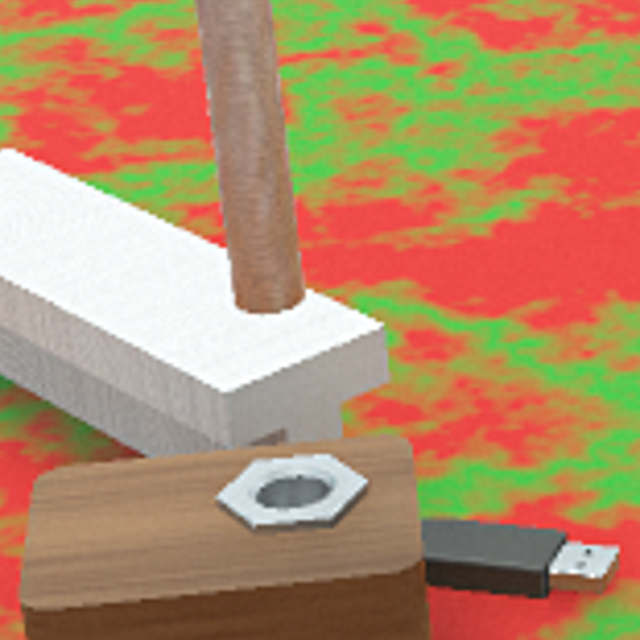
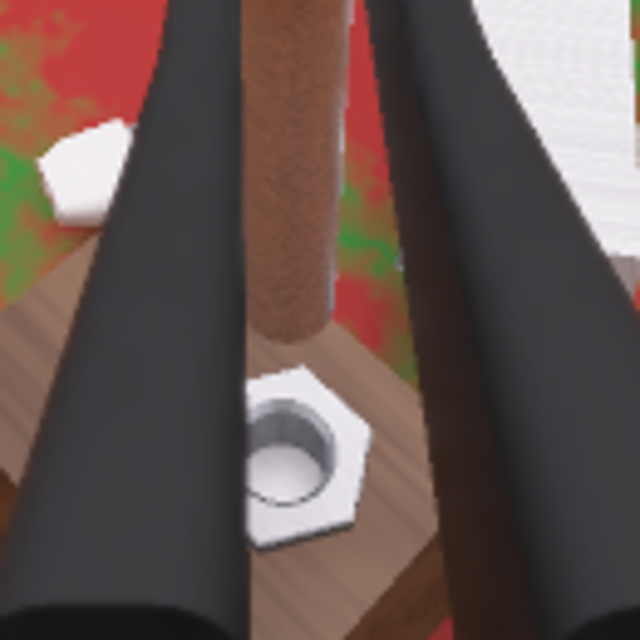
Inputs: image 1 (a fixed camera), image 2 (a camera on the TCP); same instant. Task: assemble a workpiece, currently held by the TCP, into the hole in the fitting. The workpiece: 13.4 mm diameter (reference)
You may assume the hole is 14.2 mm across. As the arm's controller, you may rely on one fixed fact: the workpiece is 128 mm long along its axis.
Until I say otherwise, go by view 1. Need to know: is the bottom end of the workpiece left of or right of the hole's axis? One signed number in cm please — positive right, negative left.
0.0
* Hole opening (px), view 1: (292, 487)
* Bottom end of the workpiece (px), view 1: (269, 299)
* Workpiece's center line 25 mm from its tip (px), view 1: (254, 177)
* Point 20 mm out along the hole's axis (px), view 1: (281, 396)
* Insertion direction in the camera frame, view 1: [0.03, 0.89, 0.45]
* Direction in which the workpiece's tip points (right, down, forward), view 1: [0.03, 0.89, 0.45]
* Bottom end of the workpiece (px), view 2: (286, 299)
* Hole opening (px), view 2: (282, 450)
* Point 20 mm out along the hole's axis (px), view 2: (284, 380)
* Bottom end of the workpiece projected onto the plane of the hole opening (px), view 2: (282, 450)
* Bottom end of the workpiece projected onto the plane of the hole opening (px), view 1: (292, 487)
